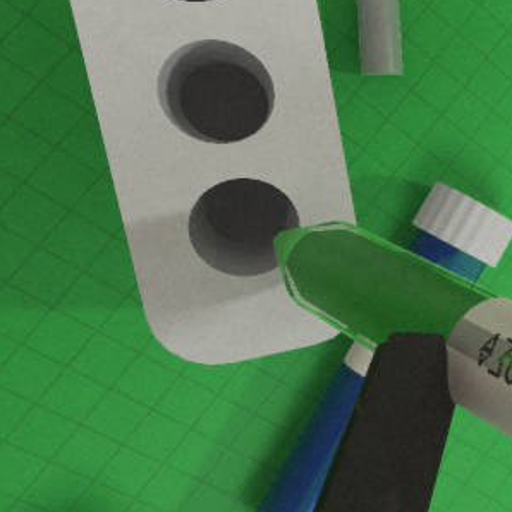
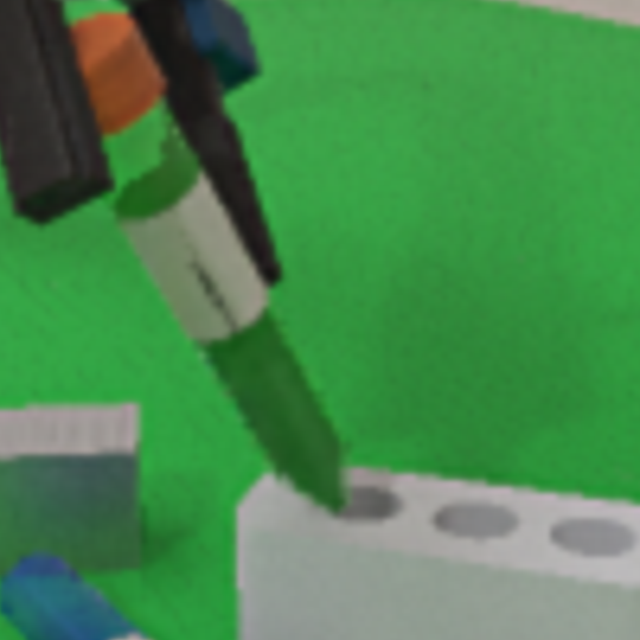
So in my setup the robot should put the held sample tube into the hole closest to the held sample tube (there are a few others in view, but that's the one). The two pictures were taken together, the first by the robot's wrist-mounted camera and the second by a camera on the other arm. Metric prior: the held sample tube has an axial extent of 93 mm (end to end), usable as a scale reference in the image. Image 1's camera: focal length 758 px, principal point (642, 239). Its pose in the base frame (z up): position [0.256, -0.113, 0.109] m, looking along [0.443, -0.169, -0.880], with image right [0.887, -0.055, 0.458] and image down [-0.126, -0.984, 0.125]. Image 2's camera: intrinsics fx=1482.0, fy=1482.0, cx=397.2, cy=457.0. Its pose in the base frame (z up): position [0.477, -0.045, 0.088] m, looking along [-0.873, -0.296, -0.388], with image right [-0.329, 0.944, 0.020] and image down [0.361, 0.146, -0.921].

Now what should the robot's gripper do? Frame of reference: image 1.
Swing the held sample tube's back end 26° left and 13° up in the image, pivoting on its tip. Shift the held sample tube 5.2 mm left and 2.3 mm up in the image. Then guide it straight in.
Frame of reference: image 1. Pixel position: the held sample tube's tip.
(284, 241)
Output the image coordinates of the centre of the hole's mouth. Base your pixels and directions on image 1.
(245, 227)
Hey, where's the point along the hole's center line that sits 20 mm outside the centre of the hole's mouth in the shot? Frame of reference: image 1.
(245, 244)
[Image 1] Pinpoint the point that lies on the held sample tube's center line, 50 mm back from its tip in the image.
(506, 363)
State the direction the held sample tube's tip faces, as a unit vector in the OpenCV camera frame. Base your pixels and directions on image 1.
[-0.79, -0.30, 0.53]
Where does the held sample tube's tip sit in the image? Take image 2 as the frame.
(338, 507)
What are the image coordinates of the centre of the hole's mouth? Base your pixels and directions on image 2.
(362, 504)
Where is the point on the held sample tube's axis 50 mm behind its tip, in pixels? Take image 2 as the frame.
(213, 290)
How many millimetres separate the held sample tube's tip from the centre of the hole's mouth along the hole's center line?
1.0 mm
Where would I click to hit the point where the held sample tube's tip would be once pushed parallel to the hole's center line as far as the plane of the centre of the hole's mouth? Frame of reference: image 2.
(338, 512)
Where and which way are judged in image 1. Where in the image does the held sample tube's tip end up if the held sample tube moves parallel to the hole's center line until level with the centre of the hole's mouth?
(283, 240)
